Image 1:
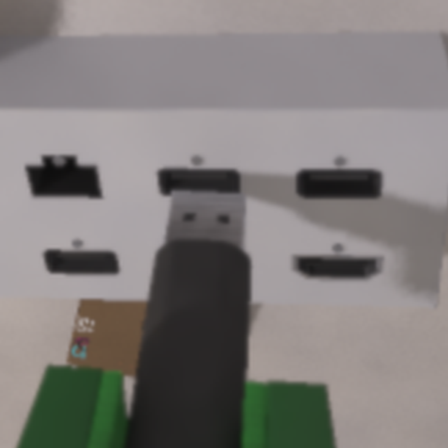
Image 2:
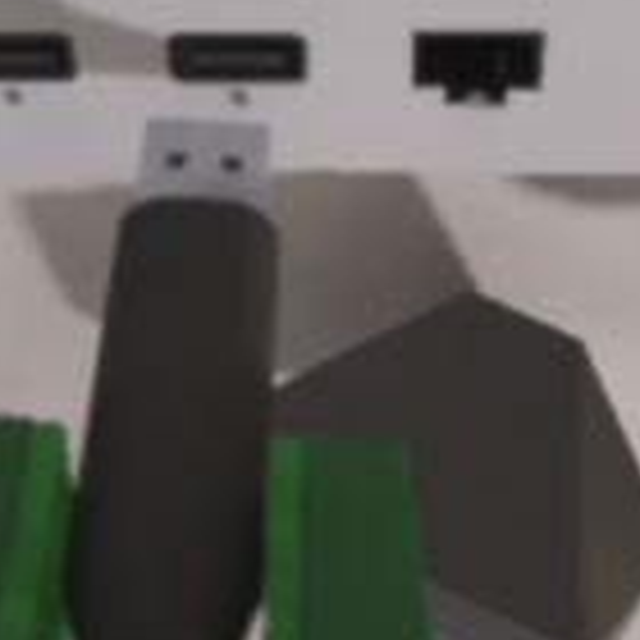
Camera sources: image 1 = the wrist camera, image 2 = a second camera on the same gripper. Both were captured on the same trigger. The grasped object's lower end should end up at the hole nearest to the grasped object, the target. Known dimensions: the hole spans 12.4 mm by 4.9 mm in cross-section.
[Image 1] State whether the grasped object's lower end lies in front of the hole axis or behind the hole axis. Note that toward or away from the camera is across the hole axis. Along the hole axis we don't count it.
In front
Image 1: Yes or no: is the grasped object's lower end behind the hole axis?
No
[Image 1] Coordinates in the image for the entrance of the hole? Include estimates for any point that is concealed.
(199, 182)
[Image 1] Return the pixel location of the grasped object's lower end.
(209, 201)
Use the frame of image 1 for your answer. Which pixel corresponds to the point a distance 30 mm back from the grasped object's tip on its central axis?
(192, 367)
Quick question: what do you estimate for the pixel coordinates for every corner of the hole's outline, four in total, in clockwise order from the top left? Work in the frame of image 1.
(161, 171), (234, 172), (235, 193), (164, 192)
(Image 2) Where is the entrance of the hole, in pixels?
(237, 58)
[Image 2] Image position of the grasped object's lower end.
(208, 135)
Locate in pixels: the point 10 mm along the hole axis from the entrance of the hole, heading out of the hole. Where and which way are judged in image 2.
(231, 130)
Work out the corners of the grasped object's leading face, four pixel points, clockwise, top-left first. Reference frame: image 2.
(147, 115), (270, 122), (270, 155), (148, 149)
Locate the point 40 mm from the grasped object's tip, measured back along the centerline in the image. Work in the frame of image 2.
(167, 527)
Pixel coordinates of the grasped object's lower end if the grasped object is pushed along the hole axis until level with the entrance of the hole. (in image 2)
(214, 82)
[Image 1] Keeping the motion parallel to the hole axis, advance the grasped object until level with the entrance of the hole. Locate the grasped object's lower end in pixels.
(212, 168)
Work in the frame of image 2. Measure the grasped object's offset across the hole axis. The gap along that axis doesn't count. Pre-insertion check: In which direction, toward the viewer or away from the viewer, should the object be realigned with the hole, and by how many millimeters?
Toward the viewer, 3.5 mm
